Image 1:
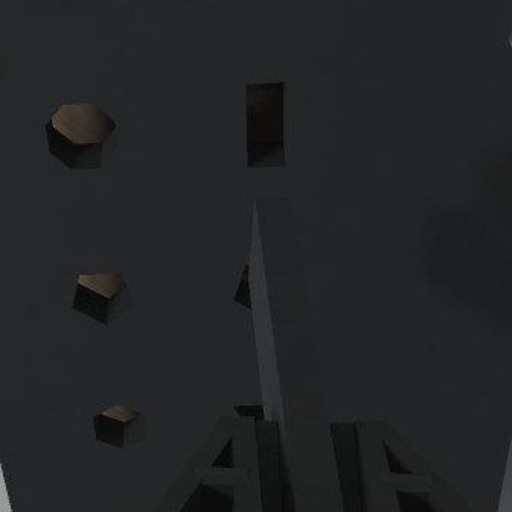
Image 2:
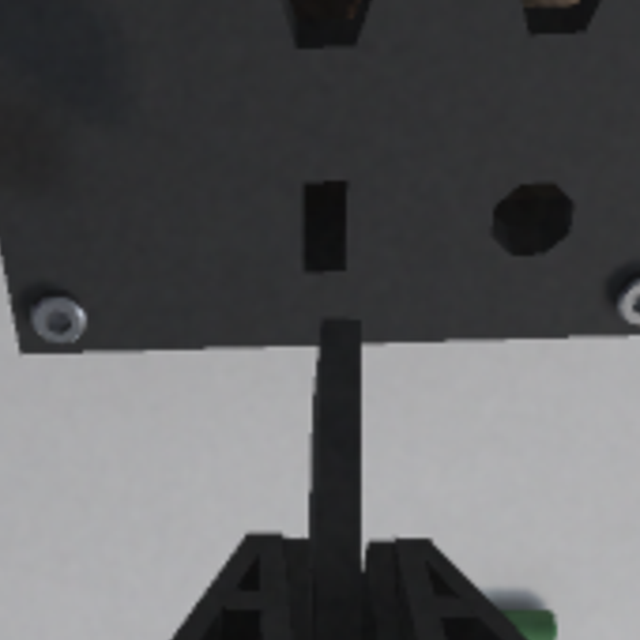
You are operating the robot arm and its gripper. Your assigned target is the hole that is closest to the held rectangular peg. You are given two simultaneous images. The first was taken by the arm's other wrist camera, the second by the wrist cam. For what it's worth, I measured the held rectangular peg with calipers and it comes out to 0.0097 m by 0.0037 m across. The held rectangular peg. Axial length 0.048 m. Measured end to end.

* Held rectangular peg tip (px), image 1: (269, 238)
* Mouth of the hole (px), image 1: (266, 126)
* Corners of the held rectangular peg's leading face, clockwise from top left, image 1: (254, 196), (290, 196), (282, 278), (248, 277)
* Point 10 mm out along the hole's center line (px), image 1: (270, 170)
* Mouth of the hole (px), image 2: (324, 228)
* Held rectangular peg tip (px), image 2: (336, 361)
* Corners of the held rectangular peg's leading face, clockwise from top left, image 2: (321, 317), (361, 319), (350, 402), (312, 400)
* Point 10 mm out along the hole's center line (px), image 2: (326, 280)
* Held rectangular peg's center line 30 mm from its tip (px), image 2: (332, 586)
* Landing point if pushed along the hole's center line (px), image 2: (331, 228)
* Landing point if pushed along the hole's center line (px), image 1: (260, 125)
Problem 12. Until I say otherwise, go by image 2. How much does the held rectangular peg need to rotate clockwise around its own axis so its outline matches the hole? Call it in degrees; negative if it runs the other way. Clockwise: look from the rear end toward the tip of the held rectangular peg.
-5
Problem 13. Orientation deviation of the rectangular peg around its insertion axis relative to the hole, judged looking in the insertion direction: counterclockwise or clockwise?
clockwise
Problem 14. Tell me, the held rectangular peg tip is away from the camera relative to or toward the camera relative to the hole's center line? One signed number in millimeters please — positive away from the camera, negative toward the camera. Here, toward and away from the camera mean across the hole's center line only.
0.2
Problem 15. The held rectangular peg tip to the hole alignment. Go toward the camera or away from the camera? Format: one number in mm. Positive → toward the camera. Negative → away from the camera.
0.2
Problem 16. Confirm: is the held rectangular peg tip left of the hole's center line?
No
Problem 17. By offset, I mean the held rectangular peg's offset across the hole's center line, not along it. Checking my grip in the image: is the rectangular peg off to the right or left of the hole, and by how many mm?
Right, 0.7 mm
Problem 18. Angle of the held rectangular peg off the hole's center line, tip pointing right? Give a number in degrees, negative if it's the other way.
2
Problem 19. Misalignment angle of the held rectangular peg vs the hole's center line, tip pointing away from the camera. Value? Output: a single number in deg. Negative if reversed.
-1
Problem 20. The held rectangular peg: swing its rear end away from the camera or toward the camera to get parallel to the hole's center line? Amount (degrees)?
Toward, 1°
